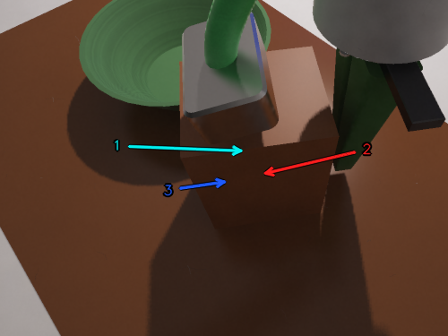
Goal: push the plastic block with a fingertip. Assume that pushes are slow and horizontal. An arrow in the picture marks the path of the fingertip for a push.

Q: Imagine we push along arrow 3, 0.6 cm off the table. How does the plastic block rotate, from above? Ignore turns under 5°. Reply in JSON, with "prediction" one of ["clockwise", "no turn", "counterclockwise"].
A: {"prediction": "no turn"}
